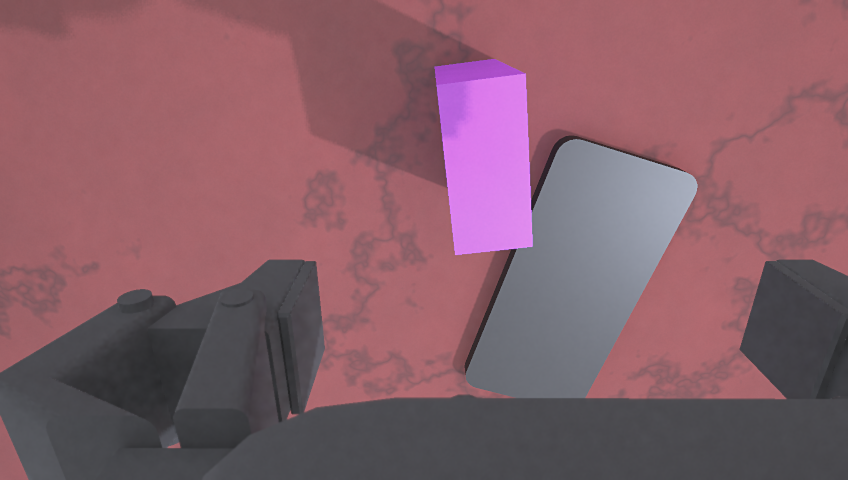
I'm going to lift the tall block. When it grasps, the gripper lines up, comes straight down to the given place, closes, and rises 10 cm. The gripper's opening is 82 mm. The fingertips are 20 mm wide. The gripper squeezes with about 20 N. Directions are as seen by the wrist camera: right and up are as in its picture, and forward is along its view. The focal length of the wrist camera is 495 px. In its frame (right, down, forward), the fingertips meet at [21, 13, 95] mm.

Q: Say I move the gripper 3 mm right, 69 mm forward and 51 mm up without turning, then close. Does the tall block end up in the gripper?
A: Yes
